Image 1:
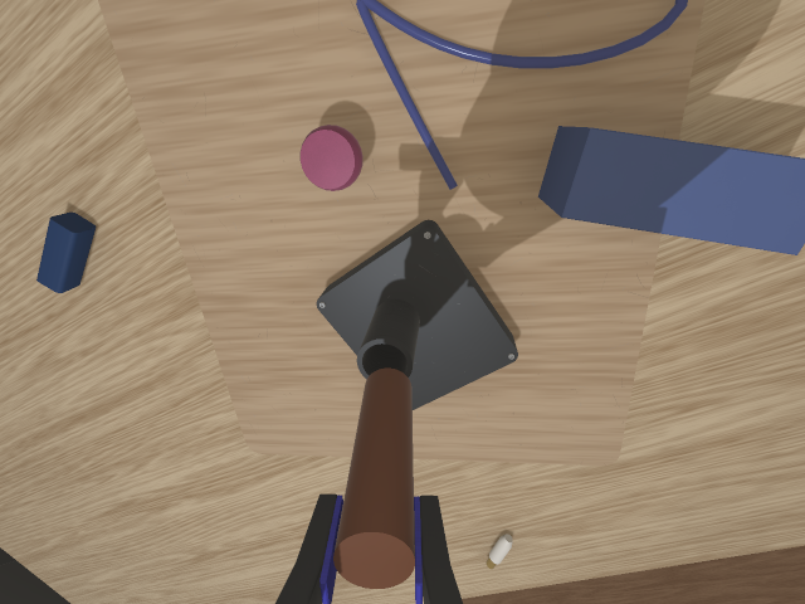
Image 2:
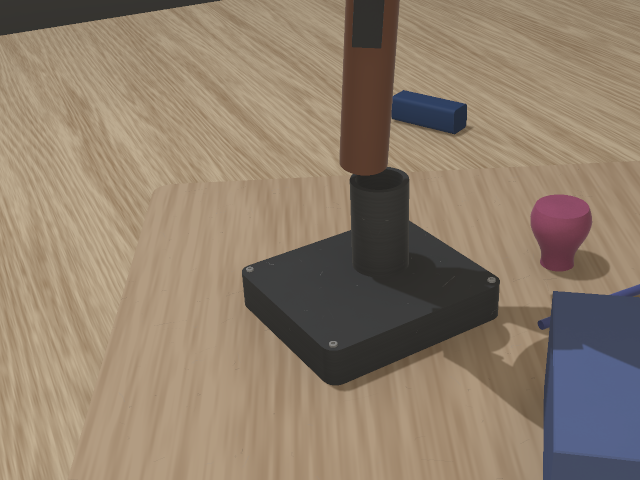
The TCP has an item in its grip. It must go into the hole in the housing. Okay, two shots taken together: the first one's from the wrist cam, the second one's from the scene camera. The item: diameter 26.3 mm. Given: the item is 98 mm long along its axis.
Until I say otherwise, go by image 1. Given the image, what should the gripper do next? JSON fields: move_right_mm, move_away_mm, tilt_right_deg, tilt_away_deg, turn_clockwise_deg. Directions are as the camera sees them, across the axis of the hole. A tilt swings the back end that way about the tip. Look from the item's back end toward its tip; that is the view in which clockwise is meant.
{"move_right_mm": -5.5, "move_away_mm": -7.4, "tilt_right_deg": -5, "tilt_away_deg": 5, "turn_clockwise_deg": 0}
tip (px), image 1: (388, 388)
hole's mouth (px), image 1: (384, 363)
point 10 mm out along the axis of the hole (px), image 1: (381, 373)
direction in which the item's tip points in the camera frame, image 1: [0.04, -0.35, 0.94]
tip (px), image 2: (363, 162)
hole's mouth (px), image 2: (379, 179)
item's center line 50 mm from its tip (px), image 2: (368, 78)
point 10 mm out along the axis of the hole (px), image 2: (379, 162)
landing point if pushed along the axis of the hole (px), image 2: (363, 182)
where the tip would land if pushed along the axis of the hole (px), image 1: (391, 376)
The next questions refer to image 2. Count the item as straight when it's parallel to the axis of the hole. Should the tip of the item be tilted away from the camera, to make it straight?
No
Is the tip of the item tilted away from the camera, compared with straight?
Yes
